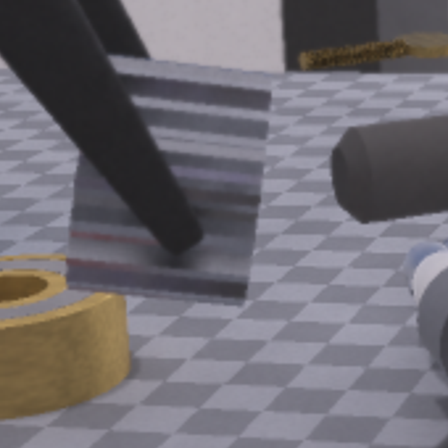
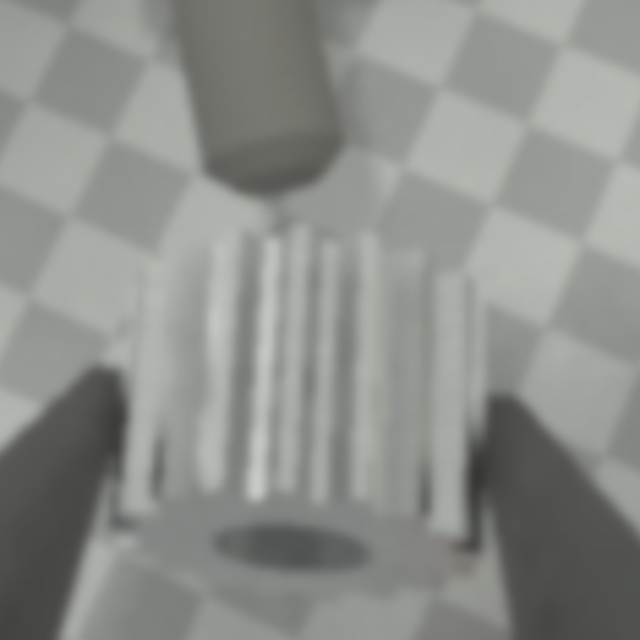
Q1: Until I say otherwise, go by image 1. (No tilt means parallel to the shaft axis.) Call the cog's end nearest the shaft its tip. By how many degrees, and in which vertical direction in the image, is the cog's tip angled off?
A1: 14° down
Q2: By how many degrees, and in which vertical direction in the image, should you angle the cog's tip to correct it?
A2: 14° up
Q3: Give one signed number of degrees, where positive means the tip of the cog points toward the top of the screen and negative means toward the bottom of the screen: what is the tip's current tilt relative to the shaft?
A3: -14
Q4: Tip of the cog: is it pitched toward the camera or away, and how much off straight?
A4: Toward, 12°
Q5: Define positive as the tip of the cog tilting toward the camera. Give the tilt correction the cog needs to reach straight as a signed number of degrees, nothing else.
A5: -12
